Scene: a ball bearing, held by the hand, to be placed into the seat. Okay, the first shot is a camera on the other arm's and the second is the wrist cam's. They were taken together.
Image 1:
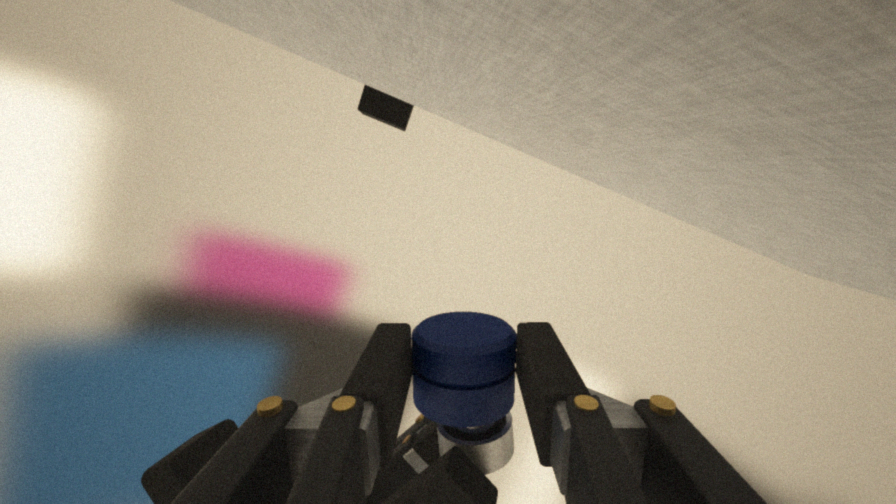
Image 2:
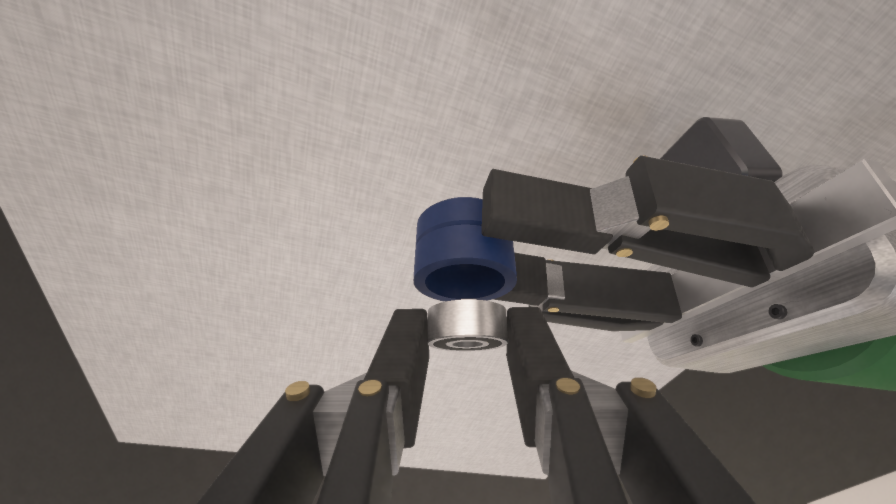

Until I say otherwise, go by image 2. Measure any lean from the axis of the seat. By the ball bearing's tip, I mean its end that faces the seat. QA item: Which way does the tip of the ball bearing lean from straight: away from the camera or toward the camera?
The tip leans 5° toward the camera.
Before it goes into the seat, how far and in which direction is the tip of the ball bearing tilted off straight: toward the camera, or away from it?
5° toward the camera
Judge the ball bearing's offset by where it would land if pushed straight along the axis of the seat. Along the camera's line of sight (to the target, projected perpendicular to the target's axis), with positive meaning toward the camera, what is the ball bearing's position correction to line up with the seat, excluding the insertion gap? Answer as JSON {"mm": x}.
{"mm": 4}
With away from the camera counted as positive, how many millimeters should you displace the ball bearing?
-4 mm
